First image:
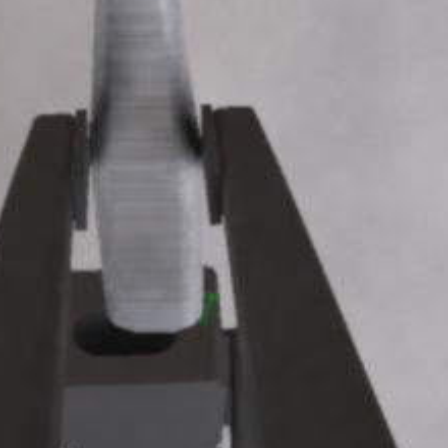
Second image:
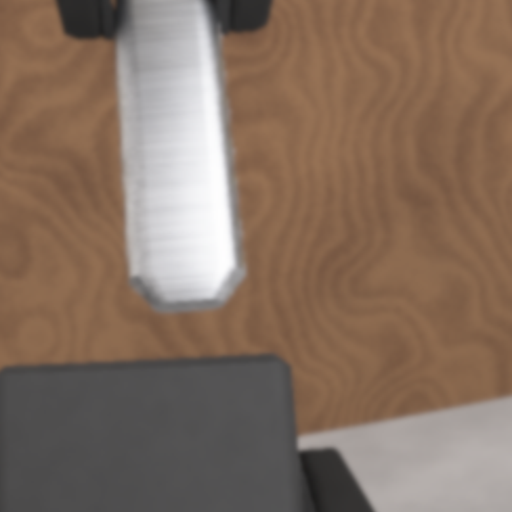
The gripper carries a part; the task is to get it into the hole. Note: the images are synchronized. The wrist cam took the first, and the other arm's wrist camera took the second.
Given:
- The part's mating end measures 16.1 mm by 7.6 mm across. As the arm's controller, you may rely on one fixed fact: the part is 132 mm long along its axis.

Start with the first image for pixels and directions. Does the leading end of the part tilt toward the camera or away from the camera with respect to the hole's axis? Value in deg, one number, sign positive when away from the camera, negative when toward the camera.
2
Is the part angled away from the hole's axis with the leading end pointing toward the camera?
no
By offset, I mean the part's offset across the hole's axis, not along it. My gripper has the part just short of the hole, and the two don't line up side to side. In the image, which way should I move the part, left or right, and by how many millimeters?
Left, 5 mm
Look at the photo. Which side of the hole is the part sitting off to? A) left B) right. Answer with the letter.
B
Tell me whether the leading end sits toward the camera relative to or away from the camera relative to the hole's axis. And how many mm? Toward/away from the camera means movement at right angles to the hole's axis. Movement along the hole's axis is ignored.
4 mm toward
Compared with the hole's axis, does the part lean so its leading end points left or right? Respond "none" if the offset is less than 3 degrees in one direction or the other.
none
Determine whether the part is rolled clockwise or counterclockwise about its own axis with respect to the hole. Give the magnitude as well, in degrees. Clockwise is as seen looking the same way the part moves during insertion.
3 degrees clockwise
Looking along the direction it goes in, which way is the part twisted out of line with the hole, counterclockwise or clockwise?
It's twisted 3° clockwise out of line.
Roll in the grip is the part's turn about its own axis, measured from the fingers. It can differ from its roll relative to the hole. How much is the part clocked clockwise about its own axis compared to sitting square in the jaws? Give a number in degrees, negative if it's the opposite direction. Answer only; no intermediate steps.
3
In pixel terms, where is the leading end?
(154, 321)
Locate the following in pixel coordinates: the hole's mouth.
(125, 331)
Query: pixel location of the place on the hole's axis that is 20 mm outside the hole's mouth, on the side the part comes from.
(121, 267)
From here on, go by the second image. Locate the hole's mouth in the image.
(153, 384)
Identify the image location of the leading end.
(189, 305)
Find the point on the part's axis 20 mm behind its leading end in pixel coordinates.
(178, 172)
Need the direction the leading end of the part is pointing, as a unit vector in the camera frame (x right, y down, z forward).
[0.05, 0.92, -0.38]
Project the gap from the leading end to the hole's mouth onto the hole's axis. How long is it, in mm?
10 mm
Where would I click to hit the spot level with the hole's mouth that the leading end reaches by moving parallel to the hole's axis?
(193, 373)
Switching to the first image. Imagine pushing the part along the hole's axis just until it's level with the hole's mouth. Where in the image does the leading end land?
(155, 350)
